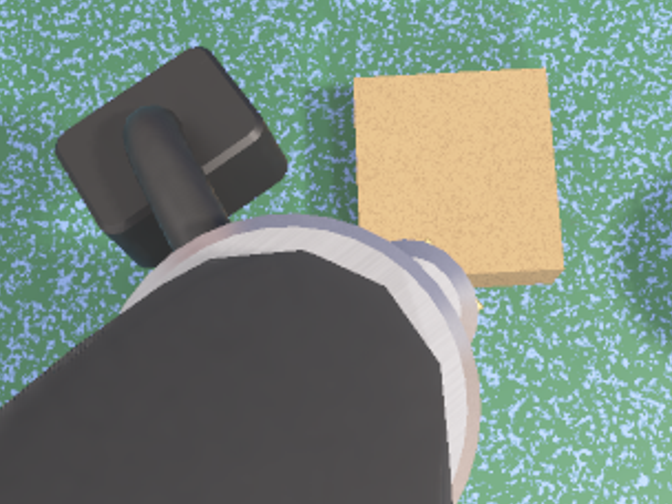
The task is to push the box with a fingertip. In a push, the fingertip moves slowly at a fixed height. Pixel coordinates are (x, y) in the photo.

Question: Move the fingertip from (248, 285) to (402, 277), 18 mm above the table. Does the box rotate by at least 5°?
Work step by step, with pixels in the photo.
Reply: In the photo, it goes mostly right.
The center of mass is at (454, 182).
The push's line passes below the center of mass.
Pushing right, below the center of mass, turns it counterclockwise.
Answer: Yes
